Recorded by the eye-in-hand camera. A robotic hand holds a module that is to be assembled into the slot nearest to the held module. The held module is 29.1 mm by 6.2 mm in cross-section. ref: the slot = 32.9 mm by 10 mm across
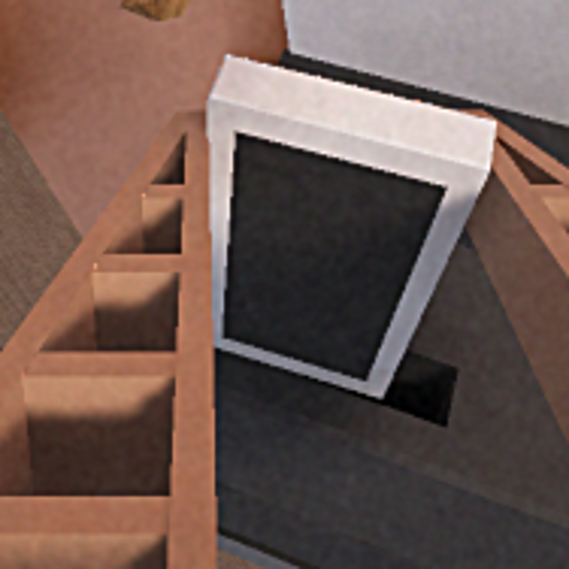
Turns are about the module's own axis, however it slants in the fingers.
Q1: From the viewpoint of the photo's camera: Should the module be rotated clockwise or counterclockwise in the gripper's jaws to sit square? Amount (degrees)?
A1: 18 degrees counterclockwise

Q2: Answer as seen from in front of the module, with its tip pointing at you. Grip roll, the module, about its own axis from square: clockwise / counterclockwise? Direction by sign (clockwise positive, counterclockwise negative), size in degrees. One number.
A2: -18

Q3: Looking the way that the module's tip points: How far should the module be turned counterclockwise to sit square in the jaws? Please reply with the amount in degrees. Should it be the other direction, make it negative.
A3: 18
